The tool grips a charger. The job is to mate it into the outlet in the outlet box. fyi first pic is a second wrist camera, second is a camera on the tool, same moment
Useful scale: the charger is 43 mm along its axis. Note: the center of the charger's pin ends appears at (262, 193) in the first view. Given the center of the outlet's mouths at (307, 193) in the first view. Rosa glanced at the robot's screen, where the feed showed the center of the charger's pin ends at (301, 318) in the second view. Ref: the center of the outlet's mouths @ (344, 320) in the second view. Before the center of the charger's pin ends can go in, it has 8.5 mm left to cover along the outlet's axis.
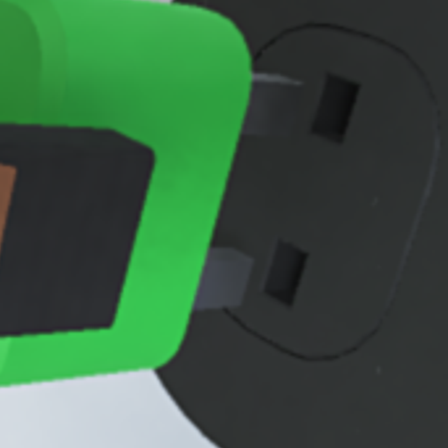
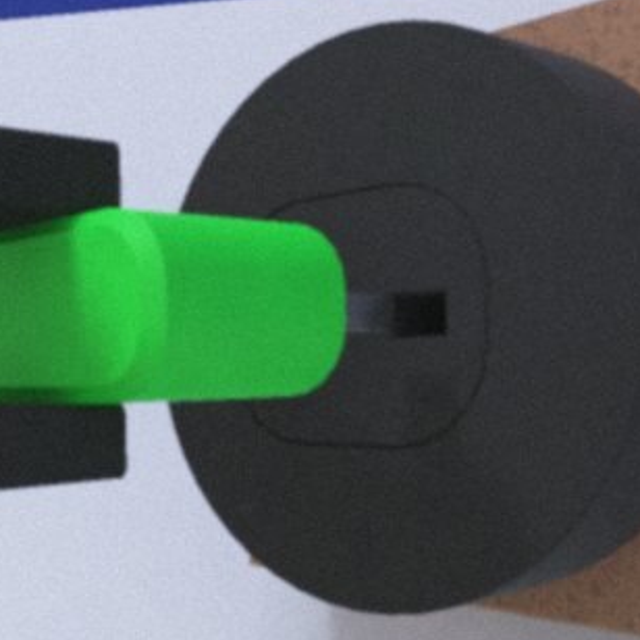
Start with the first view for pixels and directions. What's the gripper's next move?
It's lined up and straight, so guide it straight in.
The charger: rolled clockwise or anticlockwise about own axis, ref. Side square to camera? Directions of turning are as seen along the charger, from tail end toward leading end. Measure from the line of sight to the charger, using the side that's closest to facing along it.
clockwise
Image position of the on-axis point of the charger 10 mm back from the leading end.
(204, 193)
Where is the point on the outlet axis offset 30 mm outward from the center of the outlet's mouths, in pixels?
(131, 192)
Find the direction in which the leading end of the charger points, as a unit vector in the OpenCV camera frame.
[0.81, -0.05, 0.59]
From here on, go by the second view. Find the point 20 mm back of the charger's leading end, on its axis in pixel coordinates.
(184, 316)
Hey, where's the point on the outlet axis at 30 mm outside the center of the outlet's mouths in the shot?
(174, 318)
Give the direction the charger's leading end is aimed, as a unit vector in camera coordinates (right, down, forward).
[0.81, -0.04, 0.59]
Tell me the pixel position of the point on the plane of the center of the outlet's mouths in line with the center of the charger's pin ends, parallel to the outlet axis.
(344, 319)
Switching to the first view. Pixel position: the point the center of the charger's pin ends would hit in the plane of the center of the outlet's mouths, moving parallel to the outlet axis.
(307, 193)
